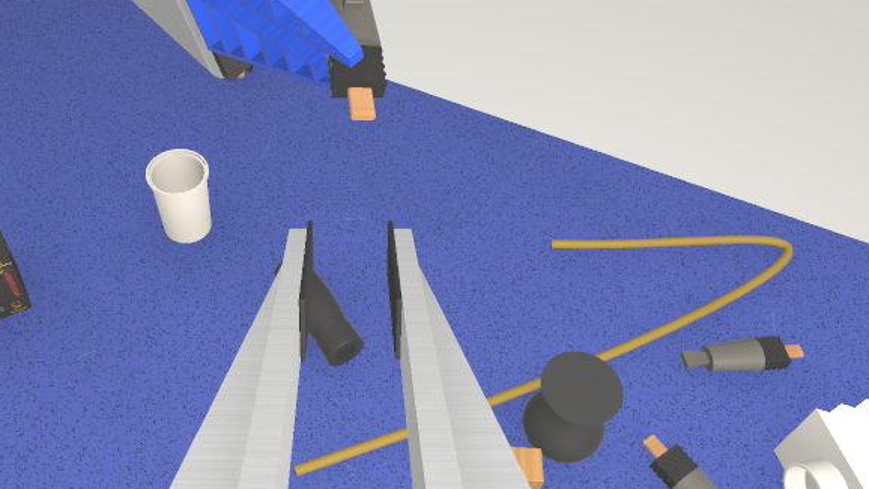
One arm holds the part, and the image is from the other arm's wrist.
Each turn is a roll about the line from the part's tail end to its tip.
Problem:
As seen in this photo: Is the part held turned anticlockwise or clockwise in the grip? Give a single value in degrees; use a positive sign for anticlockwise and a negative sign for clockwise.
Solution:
-18
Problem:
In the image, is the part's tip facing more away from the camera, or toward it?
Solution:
toward
